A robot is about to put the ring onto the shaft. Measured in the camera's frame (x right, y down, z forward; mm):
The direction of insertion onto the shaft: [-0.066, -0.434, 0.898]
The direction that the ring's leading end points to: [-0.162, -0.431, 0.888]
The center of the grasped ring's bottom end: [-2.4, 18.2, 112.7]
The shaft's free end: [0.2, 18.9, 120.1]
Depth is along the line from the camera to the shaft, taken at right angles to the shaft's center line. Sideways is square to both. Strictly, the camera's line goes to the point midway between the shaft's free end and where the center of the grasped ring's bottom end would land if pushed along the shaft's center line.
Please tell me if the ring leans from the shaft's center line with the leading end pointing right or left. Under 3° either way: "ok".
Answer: Left
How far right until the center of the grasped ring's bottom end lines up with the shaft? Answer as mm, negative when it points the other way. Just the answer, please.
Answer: +2.7
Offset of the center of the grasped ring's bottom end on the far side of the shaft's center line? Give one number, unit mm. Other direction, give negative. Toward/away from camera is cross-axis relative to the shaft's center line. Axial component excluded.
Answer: -4.1
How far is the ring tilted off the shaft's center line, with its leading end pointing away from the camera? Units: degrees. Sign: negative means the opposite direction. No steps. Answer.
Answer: 0
